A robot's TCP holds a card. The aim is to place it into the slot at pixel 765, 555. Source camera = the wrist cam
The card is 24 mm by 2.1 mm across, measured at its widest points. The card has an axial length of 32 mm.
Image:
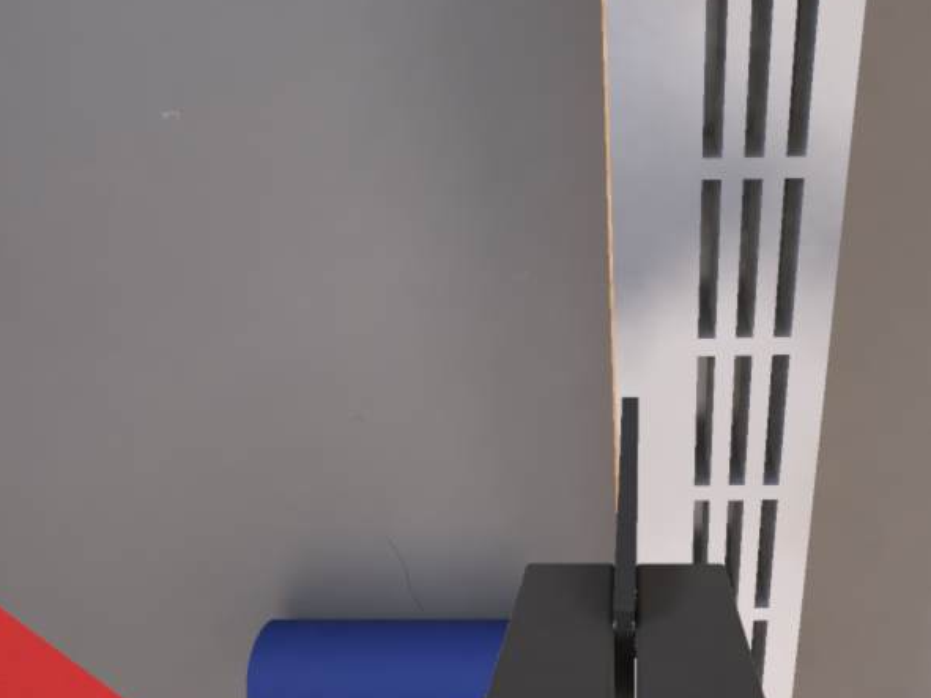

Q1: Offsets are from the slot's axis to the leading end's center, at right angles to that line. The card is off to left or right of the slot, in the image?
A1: Left

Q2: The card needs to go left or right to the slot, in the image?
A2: Right

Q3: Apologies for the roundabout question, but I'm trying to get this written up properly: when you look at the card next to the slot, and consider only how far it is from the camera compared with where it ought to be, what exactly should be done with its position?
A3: Move it farther from the camera

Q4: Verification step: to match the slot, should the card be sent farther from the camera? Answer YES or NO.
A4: YES

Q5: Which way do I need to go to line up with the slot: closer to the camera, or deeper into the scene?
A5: Deeper into the scene.

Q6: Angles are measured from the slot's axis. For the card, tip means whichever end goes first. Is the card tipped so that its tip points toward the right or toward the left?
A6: Its tip points toward the right.

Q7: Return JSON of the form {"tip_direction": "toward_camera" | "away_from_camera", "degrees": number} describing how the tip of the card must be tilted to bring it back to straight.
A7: {"tip_direction": "away_from_camera", "degrees": 10}
